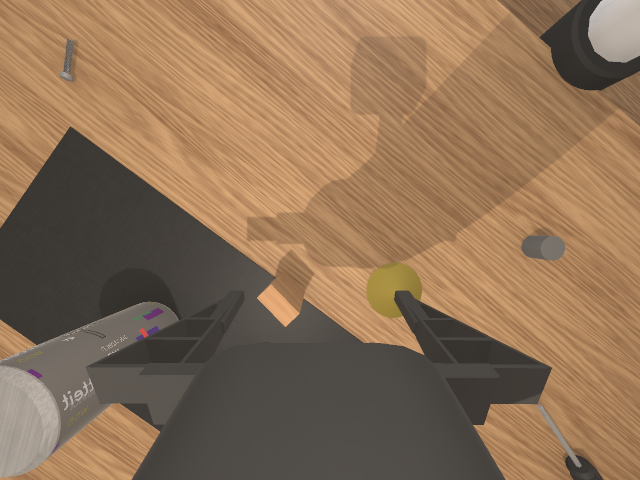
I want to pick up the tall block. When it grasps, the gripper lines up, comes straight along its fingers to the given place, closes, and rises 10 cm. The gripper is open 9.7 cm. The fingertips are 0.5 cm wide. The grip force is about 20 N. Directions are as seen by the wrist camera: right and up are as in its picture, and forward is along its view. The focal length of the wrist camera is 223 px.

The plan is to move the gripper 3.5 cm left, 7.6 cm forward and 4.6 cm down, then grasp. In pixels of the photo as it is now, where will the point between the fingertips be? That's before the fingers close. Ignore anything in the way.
(284, 322)

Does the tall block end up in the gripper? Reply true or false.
false
